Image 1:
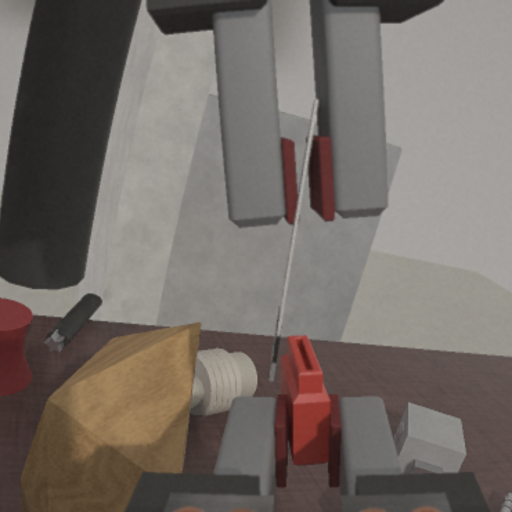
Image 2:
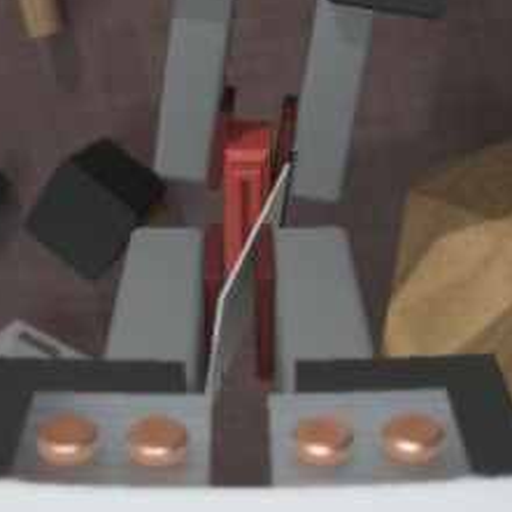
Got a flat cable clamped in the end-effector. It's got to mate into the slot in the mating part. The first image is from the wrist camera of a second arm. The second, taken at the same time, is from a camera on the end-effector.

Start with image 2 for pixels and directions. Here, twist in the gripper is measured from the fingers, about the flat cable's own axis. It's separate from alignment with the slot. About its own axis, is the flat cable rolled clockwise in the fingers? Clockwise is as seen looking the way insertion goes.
Yes
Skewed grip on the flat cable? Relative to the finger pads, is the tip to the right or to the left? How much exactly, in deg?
13 degrees right
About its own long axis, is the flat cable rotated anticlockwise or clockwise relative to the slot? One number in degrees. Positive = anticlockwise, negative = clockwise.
-8
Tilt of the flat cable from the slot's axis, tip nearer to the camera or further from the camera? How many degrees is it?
0 degrees
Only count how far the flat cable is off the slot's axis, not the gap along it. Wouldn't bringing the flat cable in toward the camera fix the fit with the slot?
No
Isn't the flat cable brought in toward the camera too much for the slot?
Yes
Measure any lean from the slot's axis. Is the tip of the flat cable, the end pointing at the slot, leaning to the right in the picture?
Yes
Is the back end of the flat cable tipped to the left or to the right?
left
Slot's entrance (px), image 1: [303, 352]
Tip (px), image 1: [273, 362]
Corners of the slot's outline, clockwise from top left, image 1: [295, 337], [301, 337], [313, 369], [306, 369]
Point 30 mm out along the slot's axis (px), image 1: [303, 225]
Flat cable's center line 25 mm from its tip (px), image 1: [290, 251]
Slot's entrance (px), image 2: [245, 229]
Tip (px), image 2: [290, 190]
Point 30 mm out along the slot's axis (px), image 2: [234, 315]
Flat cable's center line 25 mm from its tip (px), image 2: [261, 253]
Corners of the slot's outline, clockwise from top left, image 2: [241, 181], [249, 181], [250, 275], [241, 274]
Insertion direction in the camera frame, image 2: [0.06, -0.31, 0.95]
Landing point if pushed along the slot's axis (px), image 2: [290, 187]
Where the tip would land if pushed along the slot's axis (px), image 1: [273, 369]
